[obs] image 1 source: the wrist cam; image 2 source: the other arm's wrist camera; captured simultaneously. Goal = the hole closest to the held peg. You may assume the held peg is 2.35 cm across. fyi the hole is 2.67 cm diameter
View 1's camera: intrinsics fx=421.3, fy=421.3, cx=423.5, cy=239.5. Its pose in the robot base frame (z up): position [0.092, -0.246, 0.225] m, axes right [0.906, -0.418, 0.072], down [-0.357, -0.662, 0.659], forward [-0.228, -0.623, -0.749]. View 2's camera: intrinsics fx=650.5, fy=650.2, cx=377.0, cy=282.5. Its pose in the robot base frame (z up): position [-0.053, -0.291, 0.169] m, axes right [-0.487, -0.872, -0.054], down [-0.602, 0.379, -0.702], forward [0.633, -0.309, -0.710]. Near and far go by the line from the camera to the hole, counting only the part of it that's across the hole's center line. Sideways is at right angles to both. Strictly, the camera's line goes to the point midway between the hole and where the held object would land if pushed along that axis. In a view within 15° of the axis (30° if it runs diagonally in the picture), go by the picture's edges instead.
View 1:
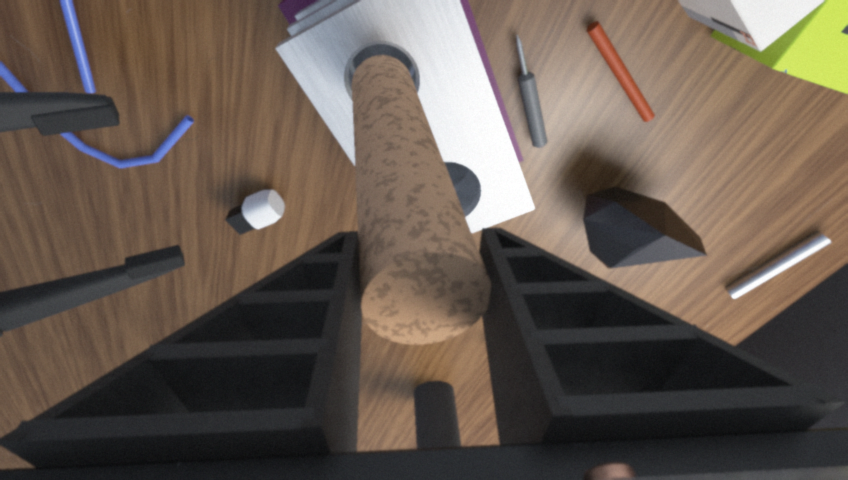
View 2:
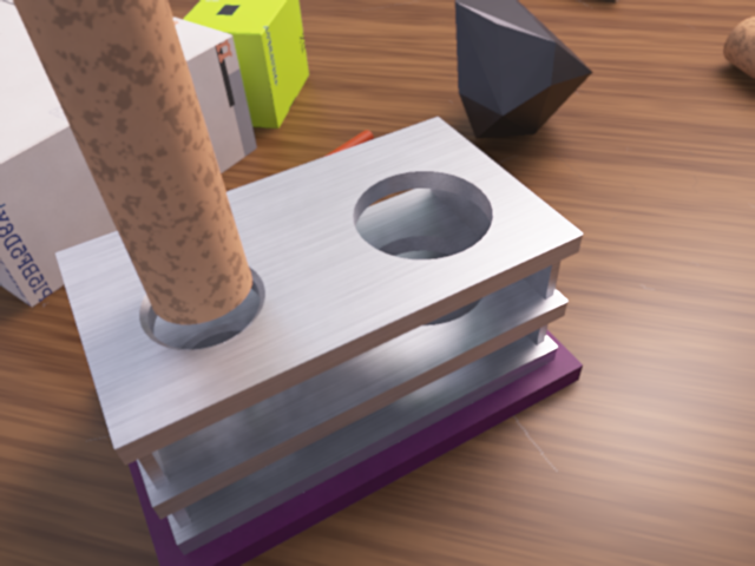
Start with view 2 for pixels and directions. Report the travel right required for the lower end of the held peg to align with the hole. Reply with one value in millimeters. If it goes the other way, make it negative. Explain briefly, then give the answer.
Leading end at [202, 289], hole at [202, 301]
Gap along the axis ≈ 4.1 mm
Pushed straight in, it lands at [206, 301]
Its miss has a component of 3.4 px right
Scale that way ≈ 4.36 px/mm
Offset = 3.4 / 4.36 = 0.8 mm
Final answer: -0.8
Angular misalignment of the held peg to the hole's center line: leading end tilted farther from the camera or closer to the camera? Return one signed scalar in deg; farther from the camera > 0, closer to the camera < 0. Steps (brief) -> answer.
Leading end at [202, 289]
50 mm back along its center line: [125, 85]
If it were straight, that would be at [133, 93]
The difference has a component of 11.2 px farther from the camera
At about 2.58 px/mm, that's 11.2 / 2.58 = 4.3 mm
Its back end leans asin(4.3 / 50) = 5° that way, so its leading end points closer to the camera
Final answer: -5
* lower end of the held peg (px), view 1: [382, 87]
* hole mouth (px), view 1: [382, 81]
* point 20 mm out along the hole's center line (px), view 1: [382, 102]
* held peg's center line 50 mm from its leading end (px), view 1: [394, 145]
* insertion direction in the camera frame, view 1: [-0.07, -0.66, 0.75]
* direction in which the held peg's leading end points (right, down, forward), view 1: [-0.15, -0.62, 0.77]
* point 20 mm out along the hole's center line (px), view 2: [180, 238]
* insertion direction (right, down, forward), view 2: [0.05, 0.70, 0.71]
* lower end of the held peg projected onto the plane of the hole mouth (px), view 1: [382, 83]
